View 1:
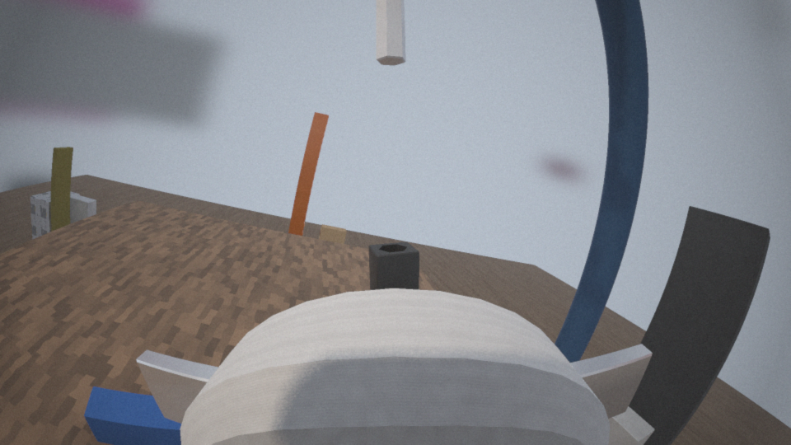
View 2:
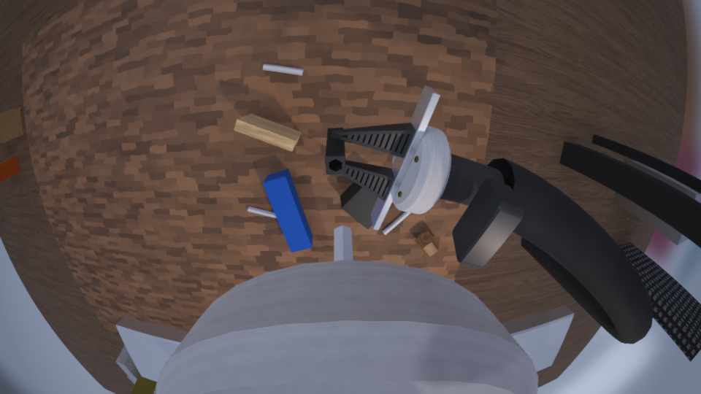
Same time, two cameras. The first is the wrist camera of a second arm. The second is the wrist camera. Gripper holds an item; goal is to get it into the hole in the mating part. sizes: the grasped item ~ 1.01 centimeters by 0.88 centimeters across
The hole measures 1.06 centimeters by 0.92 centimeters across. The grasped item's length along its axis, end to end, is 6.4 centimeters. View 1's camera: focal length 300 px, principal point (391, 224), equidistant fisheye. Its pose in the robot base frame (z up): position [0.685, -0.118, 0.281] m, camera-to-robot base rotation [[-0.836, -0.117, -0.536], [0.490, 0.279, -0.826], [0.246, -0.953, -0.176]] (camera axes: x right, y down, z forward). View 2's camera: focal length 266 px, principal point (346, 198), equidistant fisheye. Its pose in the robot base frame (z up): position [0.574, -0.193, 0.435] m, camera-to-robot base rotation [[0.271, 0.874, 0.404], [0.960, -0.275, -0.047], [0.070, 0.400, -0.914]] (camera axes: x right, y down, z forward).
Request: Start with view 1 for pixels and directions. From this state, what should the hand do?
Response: Move the item 4 mm to the far side. Then slide it straight in.
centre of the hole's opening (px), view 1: (393, 248)
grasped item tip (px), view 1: (391, 61)
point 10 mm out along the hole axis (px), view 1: (392, 220)
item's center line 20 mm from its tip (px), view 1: (390, 10)
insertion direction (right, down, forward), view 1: [0.01, 0.98, 0.21]
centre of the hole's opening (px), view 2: (335, 165)
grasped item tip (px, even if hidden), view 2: (342, 231)
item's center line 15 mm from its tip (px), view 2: (343, 253)
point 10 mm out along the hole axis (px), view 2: (335, 173)
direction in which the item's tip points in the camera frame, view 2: [-0.03, -0.62, 0.78]
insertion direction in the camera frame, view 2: [-0.03, -0.62, 0.78]
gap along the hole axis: 64 mm
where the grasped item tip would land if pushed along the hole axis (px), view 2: (341, 166)
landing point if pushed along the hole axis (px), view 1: (393, 251)
